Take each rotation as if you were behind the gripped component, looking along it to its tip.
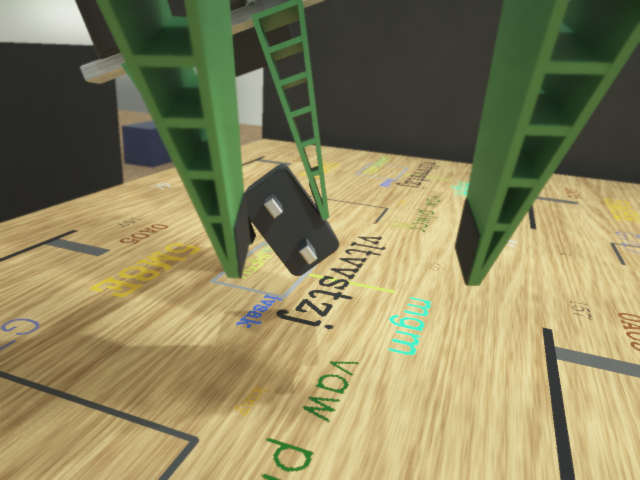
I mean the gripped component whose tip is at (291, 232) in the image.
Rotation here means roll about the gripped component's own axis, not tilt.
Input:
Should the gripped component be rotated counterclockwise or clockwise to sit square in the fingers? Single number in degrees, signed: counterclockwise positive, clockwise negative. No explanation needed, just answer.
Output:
17
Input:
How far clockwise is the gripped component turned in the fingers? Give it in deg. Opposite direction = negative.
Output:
17
